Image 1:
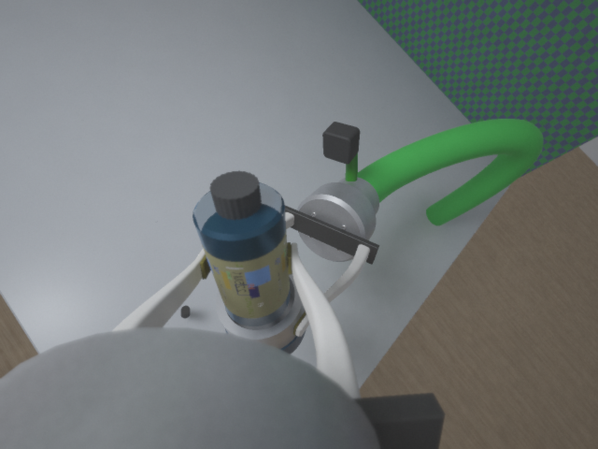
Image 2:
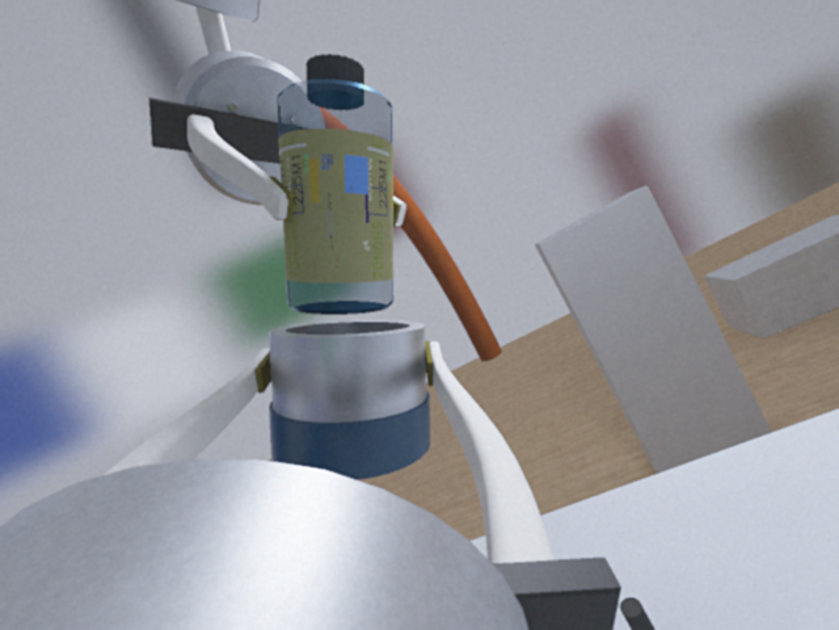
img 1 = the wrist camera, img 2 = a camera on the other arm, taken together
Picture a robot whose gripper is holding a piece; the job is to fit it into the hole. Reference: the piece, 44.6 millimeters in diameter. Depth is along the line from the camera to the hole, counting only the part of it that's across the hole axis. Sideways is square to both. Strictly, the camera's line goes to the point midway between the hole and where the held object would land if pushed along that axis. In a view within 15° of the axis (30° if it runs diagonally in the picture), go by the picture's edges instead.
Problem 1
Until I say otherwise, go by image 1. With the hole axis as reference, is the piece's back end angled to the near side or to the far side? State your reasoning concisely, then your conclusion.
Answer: Leading end at [257, 297]
50 mm back along its center line: [247, 248]
If it were straight, that would be at [244, 255]
The difference has a component of 5.6 px to the far side
At about 1.42 px/mm, that's 5.6 / 1.42 = 3.9 mm
Its back end leans asin(3.9 / 50) = 4° that way, so its leading end points to the near side
Final answer: far side
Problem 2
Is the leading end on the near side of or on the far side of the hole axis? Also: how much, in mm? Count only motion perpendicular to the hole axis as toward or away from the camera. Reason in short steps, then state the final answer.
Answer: Image 1: leading end at [257, 297], hole at [259, 294]
Image 2: leading end at [342, 306], hole at [349, 327]
Let g be the gap along the axis, d the offset away from image 1's camera, and s the offset to the right in image 1
s ≈ -1.8 mm
In image 1 it looks -1.1 mm out along the axis: 0.48 g + 0.88 d + 0.01 s = -1.1
In image 2 it looks 8.8 mm out along the axis: 1.0 g - 0.07 d - 0.07 s = 8.8
Solving: g = 8.3 mm, d = -5.7 mm
Final answer: near side, 5.7 mm
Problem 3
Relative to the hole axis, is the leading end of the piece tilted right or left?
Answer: left
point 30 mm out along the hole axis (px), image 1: [252, 273]
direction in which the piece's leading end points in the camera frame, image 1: [0.01, 0.73, 0.69]
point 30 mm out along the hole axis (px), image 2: [347, 255]
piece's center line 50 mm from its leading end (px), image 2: [338, 186]
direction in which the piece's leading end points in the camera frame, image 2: [-0.01, 0.99, 0.17]
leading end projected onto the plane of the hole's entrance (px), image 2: [342, 326]
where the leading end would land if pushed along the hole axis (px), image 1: [259, 302]
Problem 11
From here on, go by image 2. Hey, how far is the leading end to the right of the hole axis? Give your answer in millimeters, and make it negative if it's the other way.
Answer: -2.9
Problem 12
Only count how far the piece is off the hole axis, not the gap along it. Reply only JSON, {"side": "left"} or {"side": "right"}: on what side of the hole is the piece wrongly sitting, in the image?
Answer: {"side": "left"}
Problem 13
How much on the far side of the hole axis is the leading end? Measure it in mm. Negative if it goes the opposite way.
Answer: 5.4
